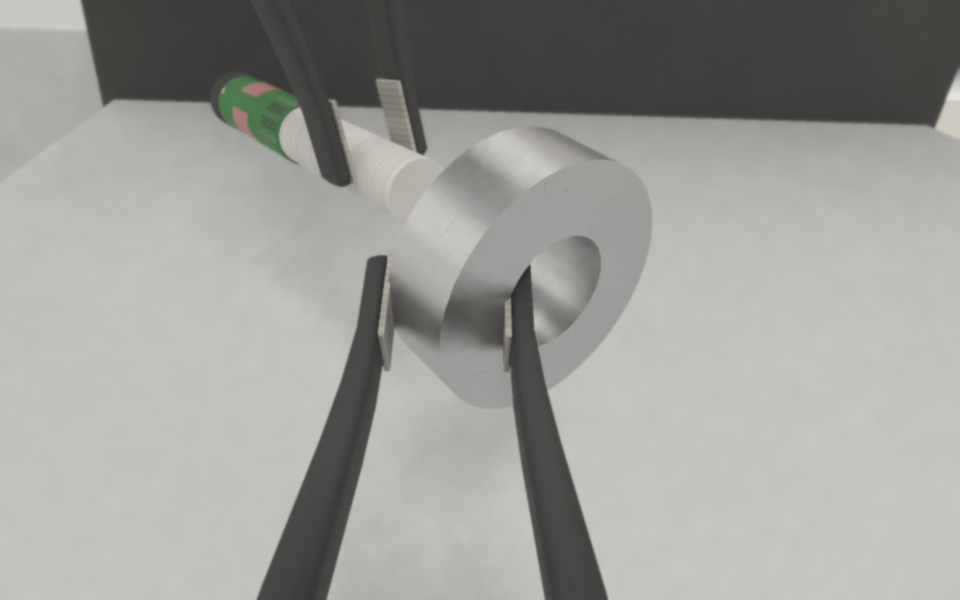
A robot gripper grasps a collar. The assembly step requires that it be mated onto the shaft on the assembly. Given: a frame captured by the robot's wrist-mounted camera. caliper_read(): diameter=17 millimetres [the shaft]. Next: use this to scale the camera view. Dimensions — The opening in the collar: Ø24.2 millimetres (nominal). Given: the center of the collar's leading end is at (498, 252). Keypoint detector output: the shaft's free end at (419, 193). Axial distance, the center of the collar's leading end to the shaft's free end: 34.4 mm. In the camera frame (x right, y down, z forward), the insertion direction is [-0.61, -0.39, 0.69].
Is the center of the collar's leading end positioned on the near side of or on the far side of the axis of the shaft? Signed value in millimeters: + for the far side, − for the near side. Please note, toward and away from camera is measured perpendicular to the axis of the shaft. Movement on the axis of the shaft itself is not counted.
-1.9
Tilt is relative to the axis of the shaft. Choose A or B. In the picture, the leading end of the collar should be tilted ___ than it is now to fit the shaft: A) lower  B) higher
A
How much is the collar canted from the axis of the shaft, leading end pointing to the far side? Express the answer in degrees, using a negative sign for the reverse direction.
-4
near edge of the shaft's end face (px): (393, 179)
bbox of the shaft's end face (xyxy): [389, 158, 448, 227]
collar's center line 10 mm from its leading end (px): (530, 276)
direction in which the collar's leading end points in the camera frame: [-0.61, -0.50, 0.62]
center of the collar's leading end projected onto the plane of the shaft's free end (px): (407, 203)
